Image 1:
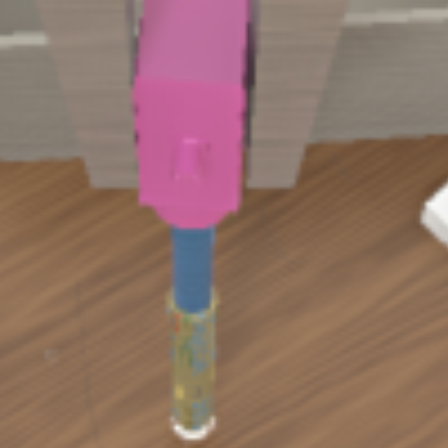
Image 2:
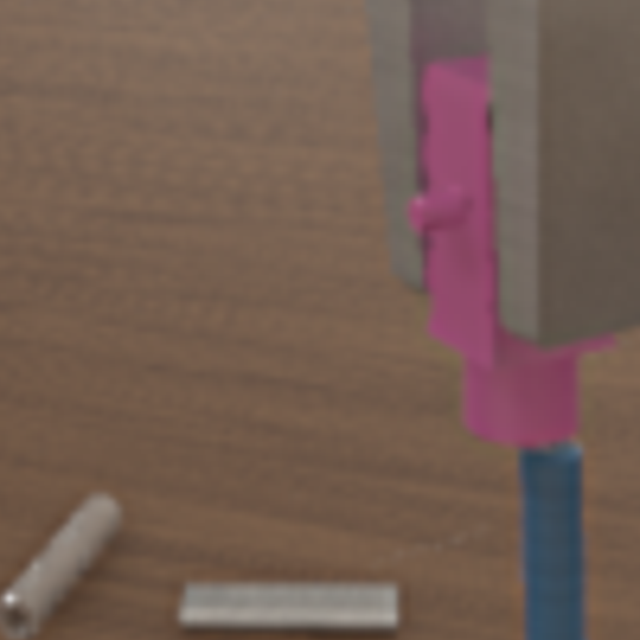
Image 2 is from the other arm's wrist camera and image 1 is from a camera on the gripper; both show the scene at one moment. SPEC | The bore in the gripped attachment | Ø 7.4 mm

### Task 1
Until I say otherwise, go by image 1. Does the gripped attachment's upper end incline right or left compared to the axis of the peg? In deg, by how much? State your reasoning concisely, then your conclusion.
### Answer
Bottom at (192, 191)
30 mm back along its center line: (193, 75)
If it were straight, that would be at (192, 78)
The difference has a component of 1.2 px right
At about 7.96 px/mm, that's 1.2 / 7.96 = 0.2 mm
Its upper end leans asin(0.2 / 30) = 0° that way
Final answer: 0°

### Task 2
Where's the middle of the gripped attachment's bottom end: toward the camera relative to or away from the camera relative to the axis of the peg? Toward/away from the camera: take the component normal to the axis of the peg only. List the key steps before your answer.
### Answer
Image 1: bottom at (192, 191), peg at (192, 179)
Image 2: bottom at (522, 425), peg at (549, 444)
Let g be the gap along the axis, d the offset away from image 1's camera, and s the offset to the right in image 1
s ≈ -0.1 mm
In image 1 it looks -1.8 mm out along the axis: 0.48 g + 0.88 d = -1.8
In image 2 it looks 1.9 mm out along the axis: 0.93 g + 0.22 d - 0.3 s = 1.9
Solving: g = 2.9 mm, d = -3.6 mm
Final answer: Toward
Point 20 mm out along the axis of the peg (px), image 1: (192, 107)
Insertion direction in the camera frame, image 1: [0.00, 0.30, 0.95]
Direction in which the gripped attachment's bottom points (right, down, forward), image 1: [-0.01, 0.31, 0.95]
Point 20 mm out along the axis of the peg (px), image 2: (544, 267)
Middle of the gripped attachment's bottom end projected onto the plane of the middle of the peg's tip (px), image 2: (523, 451)
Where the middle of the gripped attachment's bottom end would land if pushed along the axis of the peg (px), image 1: (192, 201)

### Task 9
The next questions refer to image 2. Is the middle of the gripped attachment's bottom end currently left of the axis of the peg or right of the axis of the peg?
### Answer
Left

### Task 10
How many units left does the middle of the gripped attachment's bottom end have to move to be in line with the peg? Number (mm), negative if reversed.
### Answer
-2.9
